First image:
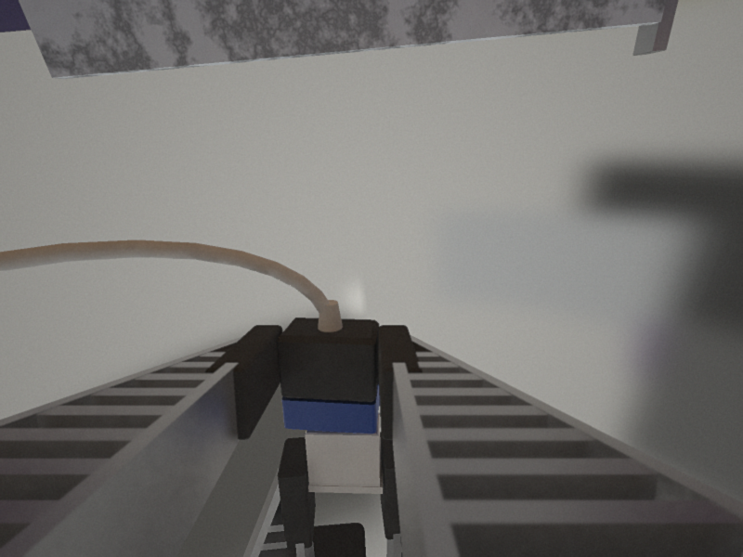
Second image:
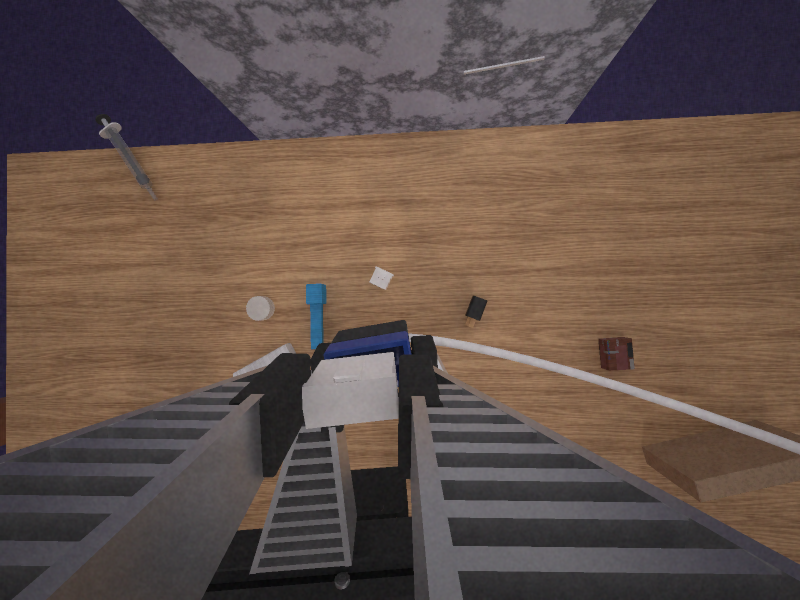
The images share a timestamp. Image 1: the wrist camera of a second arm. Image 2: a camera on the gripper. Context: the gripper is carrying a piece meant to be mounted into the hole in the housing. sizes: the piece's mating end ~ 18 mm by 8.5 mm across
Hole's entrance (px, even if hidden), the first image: (334, 415)
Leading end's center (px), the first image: (343, 422)
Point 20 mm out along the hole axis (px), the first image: (337, 478)
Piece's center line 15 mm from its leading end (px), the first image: (346, 470)
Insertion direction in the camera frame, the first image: [-0.01, -0.96, -0.27]
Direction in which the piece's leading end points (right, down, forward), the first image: [-0.02, -0.96, -0.27]
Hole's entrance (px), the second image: (369, 368)
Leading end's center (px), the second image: (359, 372)
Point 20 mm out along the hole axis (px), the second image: (362, 402)
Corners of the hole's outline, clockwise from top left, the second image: (330, 357), (402, 345), (408, 379), (337, 391)
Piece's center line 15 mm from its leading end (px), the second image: (351, 397)
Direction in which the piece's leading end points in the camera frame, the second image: [0.00, -0.16, 0.99]
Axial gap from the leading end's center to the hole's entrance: 2.3 mm
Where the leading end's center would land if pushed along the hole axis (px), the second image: (360, 368)
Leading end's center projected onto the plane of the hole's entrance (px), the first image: (343, 414)

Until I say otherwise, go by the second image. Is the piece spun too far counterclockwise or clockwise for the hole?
Clockwise

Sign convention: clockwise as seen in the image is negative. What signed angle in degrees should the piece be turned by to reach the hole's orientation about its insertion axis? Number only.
3

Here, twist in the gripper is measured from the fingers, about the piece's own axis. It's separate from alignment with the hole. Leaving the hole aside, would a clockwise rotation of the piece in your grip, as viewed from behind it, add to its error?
No

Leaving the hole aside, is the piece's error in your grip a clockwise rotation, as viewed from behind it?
No

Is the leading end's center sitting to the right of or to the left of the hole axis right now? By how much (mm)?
Left, 2.2 mm

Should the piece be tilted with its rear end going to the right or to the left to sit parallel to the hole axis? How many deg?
Right, 1 degree
